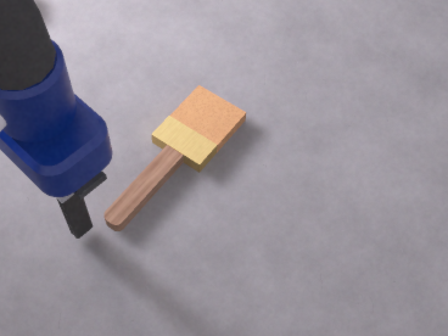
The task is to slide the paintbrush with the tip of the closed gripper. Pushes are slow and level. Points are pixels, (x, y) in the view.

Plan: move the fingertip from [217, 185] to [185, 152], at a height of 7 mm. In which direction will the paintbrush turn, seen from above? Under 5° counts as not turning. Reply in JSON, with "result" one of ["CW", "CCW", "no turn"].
{"result": "no turn"}
